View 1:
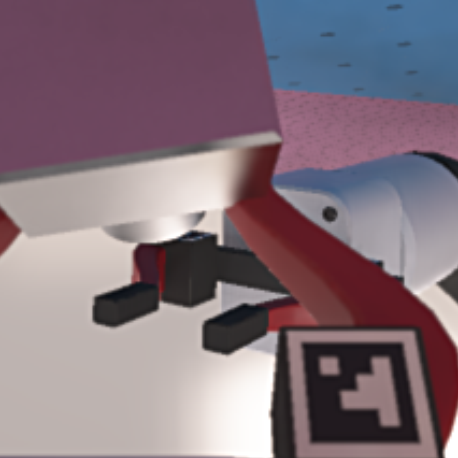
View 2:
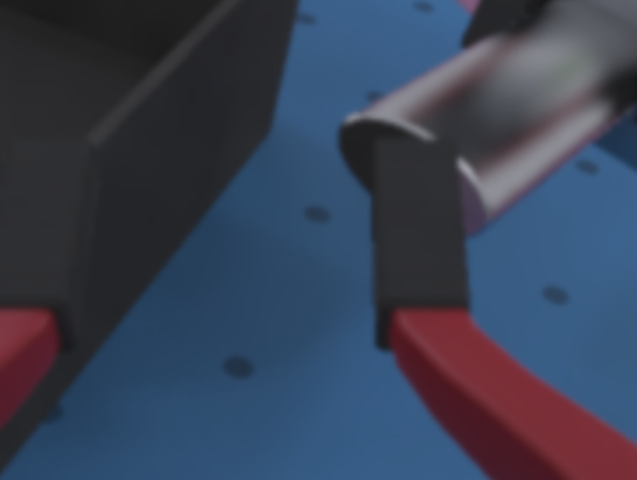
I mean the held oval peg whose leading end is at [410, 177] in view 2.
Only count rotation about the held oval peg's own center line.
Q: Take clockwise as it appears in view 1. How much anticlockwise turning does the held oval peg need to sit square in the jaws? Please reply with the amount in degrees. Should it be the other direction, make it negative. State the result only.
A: -9
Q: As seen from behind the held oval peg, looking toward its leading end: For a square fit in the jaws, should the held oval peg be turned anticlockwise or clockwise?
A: clockwise
